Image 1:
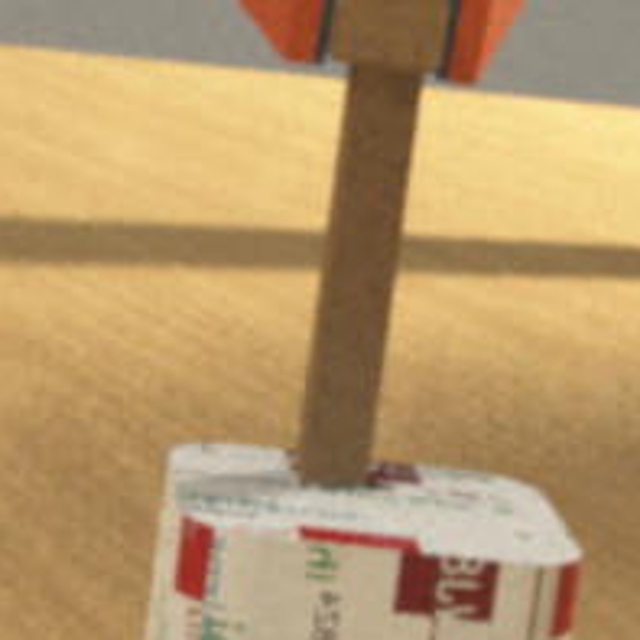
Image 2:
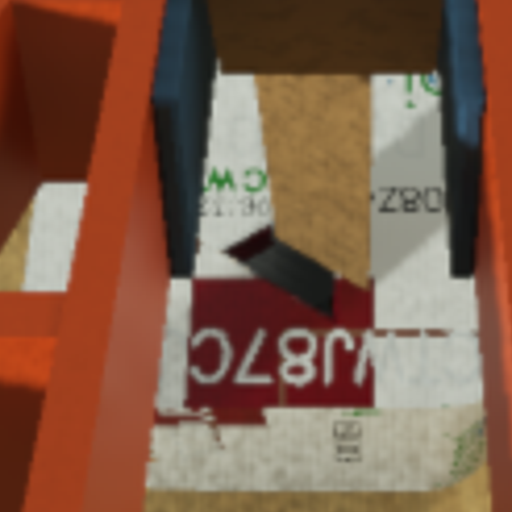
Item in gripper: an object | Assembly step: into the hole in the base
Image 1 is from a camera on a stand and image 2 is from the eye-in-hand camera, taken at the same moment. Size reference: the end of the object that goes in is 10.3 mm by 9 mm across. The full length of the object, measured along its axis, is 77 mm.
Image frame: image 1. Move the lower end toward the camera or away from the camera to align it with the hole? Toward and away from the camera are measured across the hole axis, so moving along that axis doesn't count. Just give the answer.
Away

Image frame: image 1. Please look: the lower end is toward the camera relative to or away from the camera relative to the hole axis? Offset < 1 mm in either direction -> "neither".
Toward

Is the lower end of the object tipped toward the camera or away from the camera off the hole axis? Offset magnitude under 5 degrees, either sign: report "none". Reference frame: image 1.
none

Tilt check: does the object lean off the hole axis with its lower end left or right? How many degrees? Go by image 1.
0 degrees
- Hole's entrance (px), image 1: (350, 481)
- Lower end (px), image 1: (320, 479)
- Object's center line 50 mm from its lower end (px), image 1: (374, 86)
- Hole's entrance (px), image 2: (296, 249)
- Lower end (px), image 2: (337, 237)
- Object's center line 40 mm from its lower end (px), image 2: (331, 64)
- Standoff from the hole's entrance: 0.1 mm
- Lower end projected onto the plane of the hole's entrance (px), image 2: (337, 238)
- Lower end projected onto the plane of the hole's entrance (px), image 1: (320, 480)

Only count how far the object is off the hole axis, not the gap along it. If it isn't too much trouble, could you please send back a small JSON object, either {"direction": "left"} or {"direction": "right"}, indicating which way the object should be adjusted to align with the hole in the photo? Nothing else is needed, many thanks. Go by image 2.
{"direction": "left"}

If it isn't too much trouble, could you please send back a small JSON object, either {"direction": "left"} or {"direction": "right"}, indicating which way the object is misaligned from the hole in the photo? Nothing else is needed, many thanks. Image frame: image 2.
{"direction": "right"}
